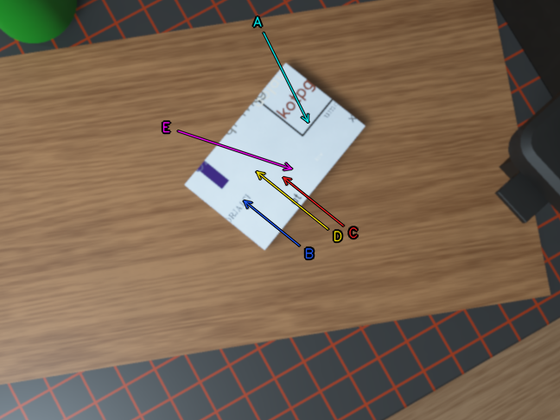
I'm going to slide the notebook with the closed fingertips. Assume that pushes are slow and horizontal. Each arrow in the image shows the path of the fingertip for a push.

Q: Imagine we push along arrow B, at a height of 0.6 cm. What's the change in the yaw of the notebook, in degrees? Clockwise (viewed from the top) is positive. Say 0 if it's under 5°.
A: 27
